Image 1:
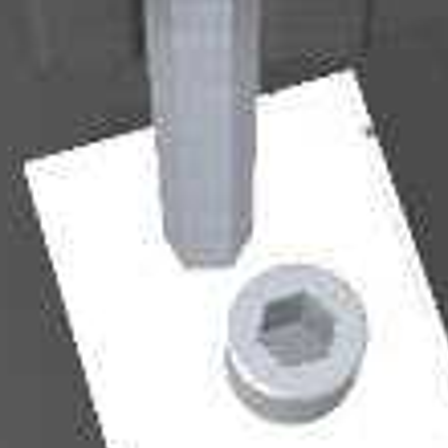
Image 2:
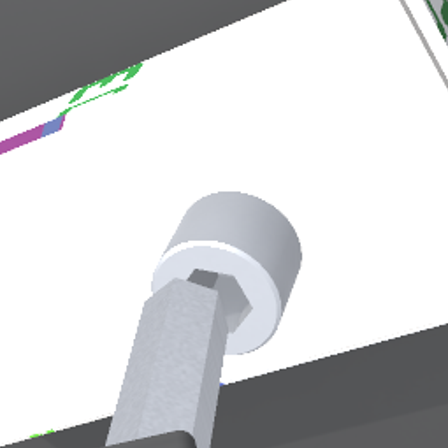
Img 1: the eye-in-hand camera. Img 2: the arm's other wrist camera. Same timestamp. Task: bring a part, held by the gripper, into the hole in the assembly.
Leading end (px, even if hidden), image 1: (208, 238)
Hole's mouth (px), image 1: (297, 329)
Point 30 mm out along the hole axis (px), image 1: (319, 215)
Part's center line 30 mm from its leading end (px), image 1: (202, 19)
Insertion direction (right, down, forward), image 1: [0.02, 0.20, 0.98]
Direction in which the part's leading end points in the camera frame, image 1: [0.03, 0.37, 0.93]
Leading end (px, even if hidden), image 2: (186, 312)
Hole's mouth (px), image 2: (214, 301)
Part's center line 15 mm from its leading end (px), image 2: (165, 410)
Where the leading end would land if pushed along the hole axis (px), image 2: (228, 226)
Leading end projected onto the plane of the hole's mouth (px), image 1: (207, 295)
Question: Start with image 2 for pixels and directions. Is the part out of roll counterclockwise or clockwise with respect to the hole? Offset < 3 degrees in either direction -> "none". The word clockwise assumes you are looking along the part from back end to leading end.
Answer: Clockwise
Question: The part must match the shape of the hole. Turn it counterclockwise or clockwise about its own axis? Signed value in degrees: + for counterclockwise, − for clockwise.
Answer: 15
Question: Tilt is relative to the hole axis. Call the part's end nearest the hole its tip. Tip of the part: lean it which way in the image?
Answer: Right
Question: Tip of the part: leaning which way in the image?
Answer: Left
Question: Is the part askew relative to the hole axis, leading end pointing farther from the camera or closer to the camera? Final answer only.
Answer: Farther
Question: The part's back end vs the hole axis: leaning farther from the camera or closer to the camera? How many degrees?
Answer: Closer, 6 degrees
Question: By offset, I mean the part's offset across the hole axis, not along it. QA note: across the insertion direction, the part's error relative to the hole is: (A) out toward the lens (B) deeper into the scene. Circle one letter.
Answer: A
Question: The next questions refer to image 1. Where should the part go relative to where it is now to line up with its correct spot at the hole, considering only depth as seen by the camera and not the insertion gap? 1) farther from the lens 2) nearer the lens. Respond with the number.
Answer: 2
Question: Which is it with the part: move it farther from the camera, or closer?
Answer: Move it closer to the camera, 2.8 mm.
